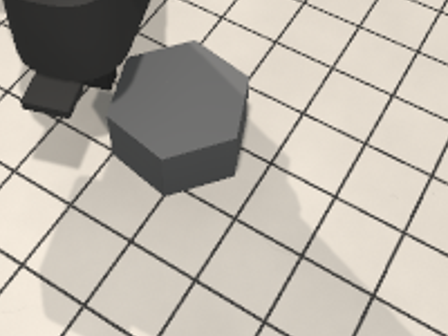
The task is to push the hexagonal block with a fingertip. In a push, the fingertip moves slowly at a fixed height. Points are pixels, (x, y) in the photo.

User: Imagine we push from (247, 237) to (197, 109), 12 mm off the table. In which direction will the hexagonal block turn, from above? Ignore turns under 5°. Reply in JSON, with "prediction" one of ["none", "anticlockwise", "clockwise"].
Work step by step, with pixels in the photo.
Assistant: In the photo, it goes mostly up.
The center of mass is at (180, 116). Projected to the push's height, it's at (180, 121).
The push's line passes right of the center of mass.
Pushing up, right of the center of mass, turns it counterclockwise.
Answer: {"prediction": "anticlockwise"}
